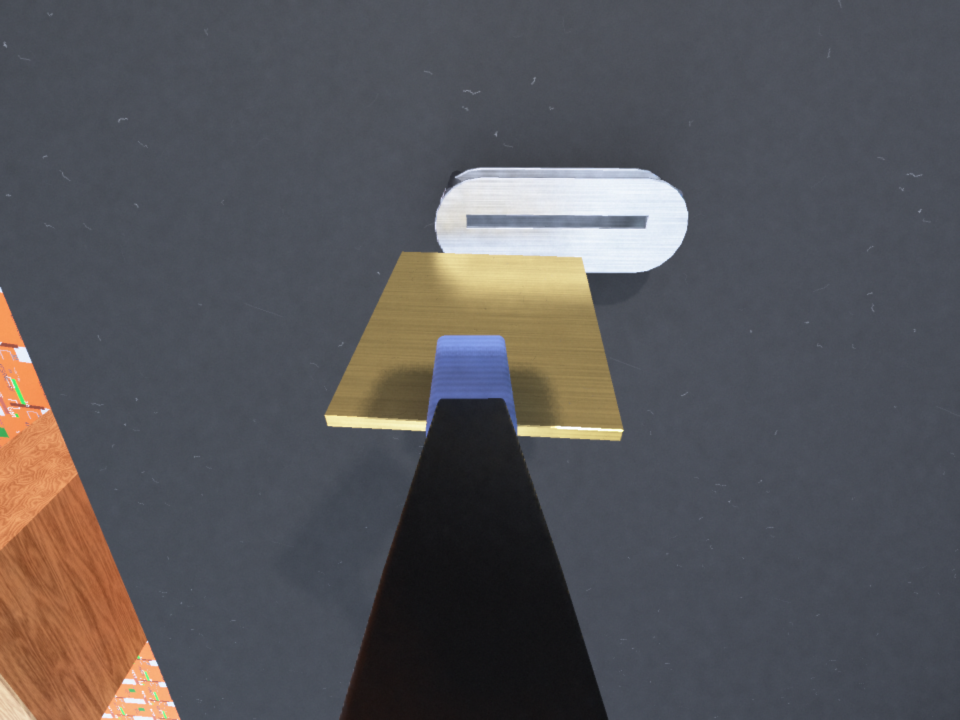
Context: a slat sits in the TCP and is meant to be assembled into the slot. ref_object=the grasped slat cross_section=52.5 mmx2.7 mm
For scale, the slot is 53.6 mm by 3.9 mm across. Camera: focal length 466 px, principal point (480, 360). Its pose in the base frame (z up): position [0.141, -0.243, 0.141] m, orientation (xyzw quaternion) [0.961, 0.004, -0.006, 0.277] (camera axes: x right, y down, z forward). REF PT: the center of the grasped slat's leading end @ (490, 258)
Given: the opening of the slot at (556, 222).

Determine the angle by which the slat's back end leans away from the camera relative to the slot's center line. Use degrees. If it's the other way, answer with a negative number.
4
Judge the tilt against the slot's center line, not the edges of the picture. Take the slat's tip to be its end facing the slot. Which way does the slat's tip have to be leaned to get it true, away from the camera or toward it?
Away
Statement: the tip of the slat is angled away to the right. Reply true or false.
true
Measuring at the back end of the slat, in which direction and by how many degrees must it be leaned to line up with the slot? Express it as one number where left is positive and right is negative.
-4°
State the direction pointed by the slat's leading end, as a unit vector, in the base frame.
[0.05, 0.09, -0.99]
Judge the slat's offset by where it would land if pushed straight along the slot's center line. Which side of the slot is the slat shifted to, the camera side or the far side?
The far side, 3.2 mm.
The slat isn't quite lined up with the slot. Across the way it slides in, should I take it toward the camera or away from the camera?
toward
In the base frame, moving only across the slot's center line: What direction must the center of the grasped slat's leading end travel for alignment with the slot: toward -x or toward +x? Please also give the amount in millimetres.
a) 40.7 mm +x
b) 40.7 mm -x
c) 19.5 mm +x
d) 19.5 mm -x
c
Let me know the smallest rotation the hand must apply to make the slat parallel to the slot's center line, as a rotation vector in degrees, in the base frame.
[-5, 3, 0]
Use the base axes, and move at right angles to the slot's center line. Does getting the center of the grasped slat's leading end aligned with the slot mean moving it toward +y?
Yes
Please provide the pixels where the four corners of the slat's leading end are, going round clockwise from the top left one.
(402, 251), (581, 256), (580, 265), (403, 259)
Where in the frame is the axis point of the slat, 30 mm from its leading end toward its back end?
(484, 312)
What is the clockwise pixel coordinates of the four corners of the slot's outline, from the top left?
(466, 214), (648, 216), (645, 229), (466, 227)
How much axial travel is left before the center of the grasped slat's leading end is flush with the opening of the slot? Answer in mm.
8.2 mm
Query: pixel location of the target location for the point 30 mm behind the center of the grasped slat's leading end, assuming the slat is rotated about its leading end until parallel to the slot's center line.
(491, 301)
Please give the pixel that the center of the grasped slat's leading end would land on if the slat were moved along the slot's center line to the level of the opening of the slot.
(490, 249)
